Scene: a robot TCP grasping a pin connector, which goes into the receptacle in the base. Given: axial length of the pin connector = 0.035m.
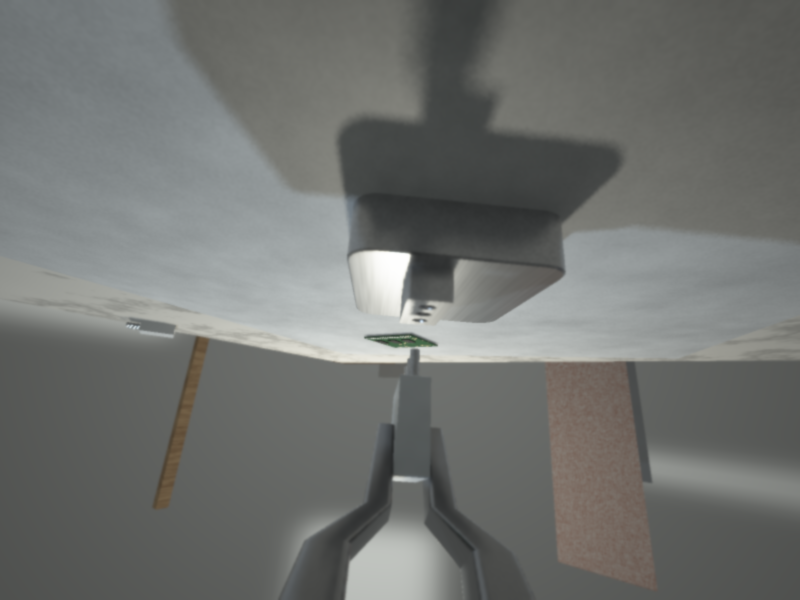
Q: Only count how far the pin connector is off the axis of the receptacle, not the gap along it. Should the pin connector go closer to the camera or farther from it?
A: Closer
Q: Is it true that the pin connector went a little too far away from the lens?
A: Yes
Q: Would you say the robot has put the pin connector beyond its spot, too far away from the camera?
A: Yes
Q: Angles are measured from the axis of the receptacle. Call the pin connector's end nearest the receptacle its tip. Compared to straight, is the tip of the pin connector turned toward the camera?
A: No
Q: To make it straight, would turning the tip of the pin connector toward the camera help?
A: Yes
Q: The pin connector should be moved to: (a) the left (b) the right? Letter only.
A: b
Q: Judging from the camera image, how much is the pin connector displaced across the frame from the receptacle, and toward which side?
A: 2.9 mm toward the left
